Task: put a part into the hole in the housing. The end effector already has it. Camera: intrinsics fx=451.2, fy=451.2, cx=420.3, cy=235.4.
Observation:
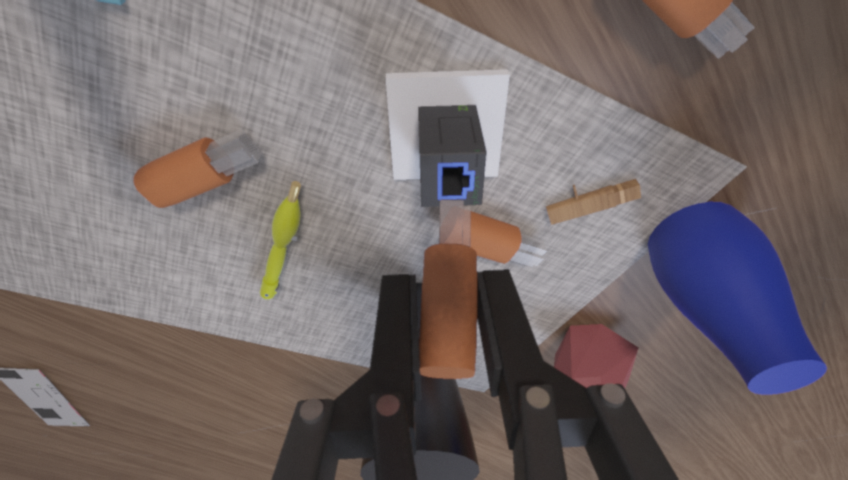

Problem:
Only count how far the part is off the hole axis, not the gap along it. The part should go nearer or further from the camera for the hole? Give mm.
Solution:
Further, 1.3 mm.

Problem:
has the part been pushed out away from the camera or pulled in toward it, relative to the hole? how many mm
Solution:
pulled in toward the camera, 1.3 mm

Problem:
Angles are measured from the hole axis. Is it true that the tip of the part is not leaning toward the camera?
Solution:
No

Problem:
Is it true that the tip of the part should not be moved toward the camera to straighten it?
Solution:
Yes

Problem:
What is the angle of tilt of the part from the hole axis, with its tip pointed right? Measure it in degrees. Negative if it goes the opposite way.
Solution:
7

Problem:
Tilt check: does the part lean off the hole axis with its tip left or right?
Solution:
right
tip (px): [451, 209]
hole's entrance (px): [452, 181]
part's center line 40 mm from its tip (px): [447, 344]
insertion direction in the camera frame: [-0.02, -0.70, 0.72]
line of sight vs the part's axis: 60°
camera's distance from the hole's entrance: 14.7 cm
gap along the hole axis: 15.2 mm
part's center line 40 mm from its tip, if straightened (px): [463, 321]
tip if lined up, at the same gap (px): [456, 212]
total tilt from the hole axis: 20°
